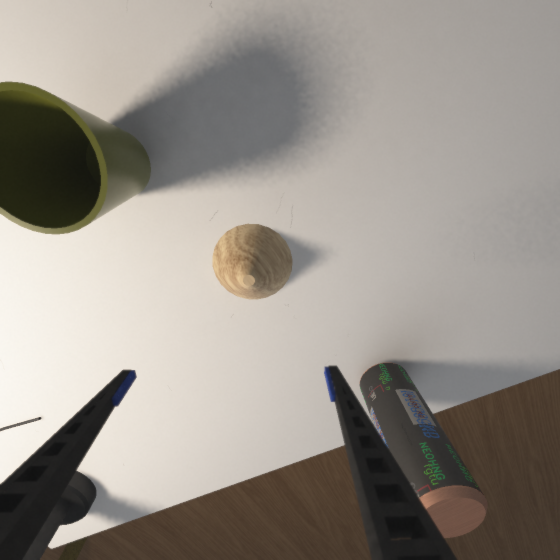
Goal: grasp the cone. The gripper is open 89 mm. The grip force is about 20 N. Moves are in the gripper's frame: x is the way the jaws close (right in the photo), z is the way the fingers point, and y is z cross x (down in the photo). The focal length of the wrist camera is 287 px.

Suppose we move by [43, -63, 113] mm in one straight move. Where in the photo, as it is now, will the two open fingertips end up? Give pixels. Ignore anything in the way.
[243, 203] and [361, 201]

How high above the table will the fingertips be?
27 mm

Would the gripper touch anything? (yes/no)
no
